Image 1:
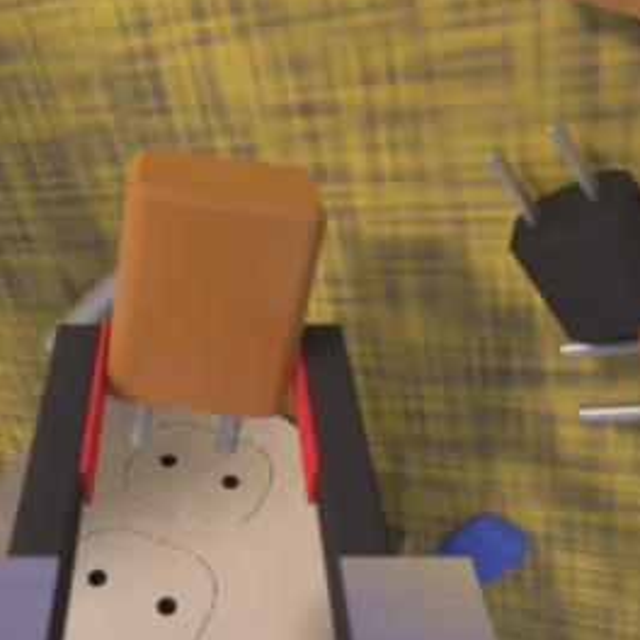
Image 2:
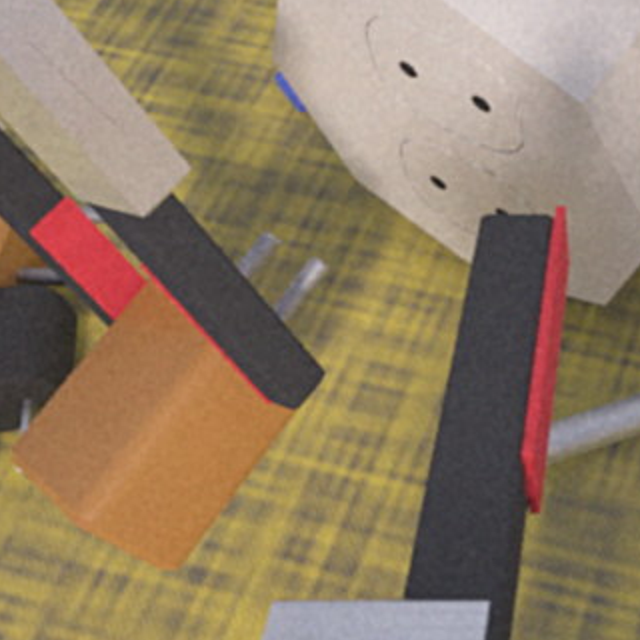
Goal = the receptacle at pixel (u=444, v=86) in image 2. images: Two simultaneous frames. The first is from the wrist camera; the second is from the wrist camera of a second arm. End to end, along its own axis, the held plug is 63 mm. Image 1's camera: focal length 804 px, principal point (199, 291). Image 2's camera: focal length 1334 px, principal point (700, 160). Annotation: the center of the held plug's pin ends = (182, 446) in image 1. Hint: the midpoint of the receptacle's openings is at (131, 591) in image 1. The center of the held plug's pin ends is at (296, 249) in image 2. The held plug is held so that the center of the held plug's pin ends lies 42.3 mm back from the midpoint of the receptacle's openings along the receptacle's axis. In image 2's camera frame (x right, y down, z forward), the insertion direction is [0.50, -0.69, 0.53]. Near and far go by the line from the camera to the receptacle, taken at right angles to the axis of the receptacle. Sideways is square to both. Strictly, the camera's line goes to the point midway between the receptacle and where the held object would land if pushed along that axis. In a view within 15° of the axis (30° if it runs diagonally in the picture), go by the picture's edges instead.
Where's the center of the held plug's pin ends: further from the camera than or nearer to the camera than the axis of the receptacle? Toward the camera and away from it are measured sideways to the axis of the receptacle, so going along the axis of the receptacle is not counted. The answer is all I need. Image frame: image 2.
further

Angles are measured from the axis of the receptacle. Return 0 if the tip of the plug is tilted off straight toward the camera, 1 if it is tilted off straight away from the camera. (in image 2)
0

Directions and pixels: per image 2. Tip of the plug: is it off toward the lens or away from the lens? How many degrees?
Toward the lens, 13°

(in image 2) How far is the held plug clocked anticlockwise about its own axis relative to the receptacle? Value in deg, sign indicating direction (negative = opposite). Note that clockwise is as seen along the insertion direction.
24

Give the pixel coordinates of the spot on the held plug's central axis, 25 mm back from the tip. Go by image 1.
(198, 349)

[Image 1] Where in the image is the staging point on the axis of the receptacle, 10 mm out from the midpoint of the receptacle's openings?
(129, 567)

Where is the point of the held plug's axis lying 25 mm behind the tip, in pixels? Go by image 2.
(217, 351)

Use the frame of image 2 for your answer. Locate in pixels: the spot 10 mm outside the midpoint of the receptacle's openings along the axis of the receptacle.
(415, 118)

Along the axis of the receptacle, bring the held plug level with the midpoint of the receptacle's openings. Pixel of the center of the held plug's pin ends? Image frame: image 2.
(422, 110)

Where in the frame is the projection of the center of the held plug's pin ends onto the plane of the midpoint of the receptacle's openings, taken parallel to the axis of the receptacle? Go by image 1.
(185, 561)

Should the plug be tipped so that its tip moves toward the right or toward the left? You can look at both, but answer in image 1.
Its tip should move toward the right.

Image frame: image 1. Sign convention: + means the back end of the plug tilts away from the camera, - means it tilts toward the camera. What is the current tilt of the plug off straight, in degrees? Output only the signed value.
+10
